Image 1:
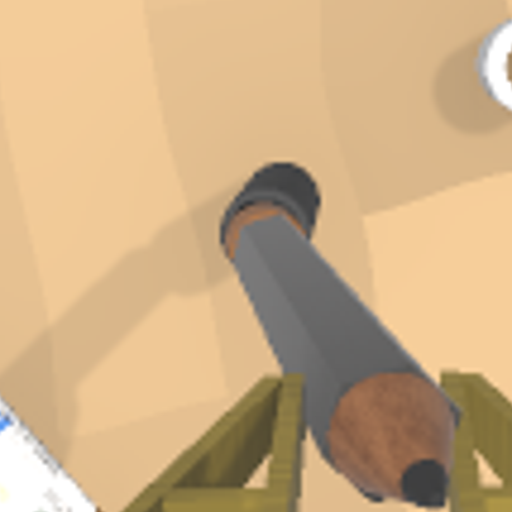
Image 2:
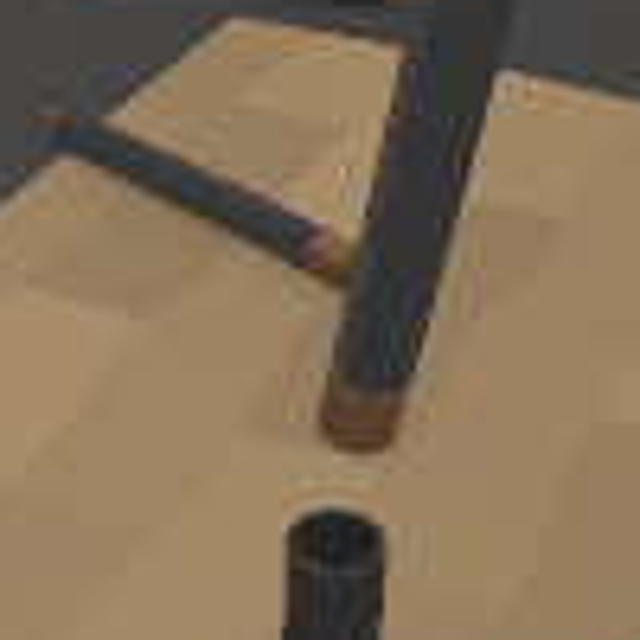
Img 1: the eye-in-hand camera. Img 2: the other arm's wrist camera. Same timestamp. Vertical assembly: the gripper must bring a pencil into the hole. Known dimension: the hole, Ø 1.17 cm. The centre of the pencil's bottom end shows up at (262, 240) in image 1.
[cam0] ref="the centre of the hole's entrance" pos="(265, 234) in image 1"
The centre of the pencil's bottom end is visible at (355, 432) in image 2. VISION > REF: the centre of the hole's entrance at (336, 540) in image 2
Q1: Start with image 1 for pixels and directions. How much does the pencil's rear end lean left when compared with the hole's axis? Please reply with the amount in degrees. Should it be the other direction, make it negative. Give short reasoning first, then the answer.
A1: Leading end at (262, 240)
50 mm back along its center line: (307, 307)
If it were straight, that would be at (226, 313)
The difference has a component of 81.1 px right
At about 9.34 px/mm, that's 81.1 / 9.34 = 8.7 mm
Its rear end leans asin(8.7 / 50) = 10° that way, so its leading end points left
Final answer: -10
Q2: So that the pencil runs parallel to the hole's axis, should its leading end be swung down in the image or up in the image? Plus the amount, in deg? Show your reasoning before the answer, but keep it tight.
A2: Leading end at (262, 240)
50 mm back along its center line: (307, 307)
If it were straight, that would be at (226, 313)
The difference has a component of 4.7 px up in the image
At about 9.12 px/mm, that's 4.7 / 9.12 = 0.5 mm
Its rear end leans asin(0.5 / 50) = 1° that way, so its leading end points down in the image
Final answer: Up, 1°
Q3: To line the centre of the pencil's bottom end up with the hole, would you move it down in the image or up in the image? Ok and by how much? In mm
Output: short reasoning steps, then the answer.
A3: Leading end at (262, 240), hole at (265, 234)
Gap along the axis ≈ 18.1 mm
Pushed straight in, it lands at (271, 221)
Its miss has a component of 12.3 px up in the image
Scale that way ≈ 6.27 px/mm
Offset = 12.3 / 6.27 = 2.0 mm
Final answer: Down, 2.0 mm
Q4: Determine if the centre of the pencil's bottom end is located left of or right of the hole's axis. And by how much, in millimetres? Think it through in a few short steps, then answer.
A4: Leading end at (262, 240), hole at (265, 234)
Gap along the axis ≈ 18.1 mm
Pushed straight in, it lands at (271, 221)
Its miss has a component of 6.5 px right
Scale that way ≈ 6.33 px/mm
Offset = 6.5 / 6.33 = 1.0 mm
Final answer: Right, 1.0 mm
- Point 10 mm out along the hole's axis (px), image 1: (260, 244)
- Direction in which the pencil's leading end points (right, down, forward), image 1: [-0.18, -0.19, 0.97]
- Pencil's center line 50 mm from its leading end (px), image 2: (436, 115)
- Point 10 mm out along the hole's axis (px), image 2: (338, 484)
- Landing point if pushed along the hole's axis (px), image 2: (350, 535)
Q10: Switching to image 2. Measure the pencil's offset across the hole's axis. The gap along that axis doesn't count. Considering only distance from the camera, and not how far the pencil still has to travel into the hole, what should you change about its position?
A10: Move it closer to the camera
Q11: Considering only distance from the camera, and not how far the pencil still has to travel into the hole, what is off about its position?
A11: It is too far from the camera
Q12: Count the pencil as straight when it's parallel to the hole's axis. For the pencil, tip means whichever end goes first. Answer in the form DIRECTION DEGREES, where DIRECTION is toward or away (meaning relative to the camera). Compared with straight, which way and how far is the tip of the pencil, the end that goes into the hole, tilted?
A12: away 5
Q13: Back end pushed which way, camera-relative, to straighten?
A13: Away from the camera.
